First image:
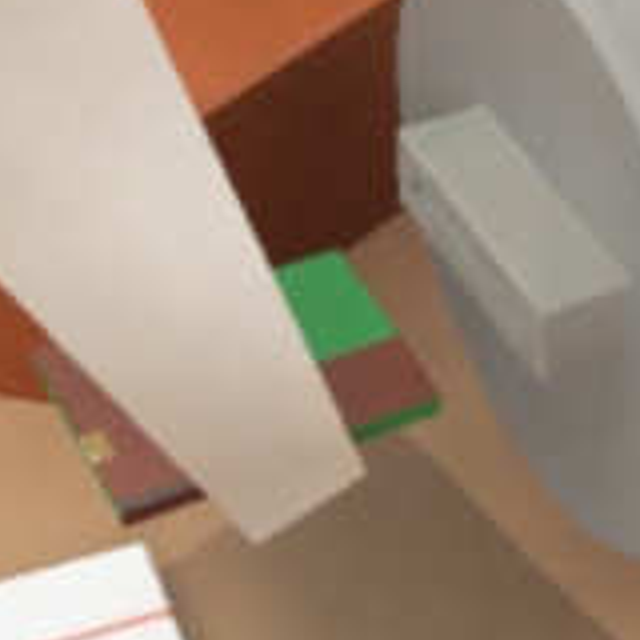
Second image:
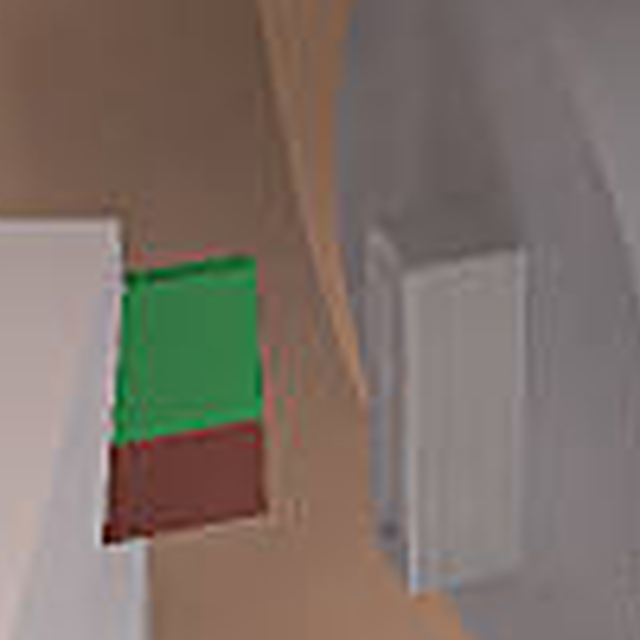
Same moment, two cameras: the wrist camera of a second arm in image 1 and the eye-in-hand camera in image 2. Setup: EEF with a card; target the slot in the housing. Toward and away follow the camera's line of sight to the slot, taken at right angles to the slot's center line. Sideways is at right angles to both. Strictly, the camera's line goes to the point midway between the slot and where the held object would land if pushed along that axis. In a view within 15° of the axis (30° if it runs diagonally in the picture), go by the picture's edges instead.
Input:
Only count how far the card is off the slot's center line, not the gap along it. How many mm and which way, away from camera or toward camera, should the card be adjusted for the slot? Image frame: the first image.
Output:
5.0 mm toward the camera.
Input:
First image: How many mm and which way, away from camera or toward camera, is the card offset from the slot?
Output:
5.0 mm away from the camera.
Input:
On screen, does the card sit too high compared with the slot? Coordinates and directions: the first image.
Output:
No
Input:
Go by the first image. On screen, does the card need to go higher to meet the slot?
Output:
Yes
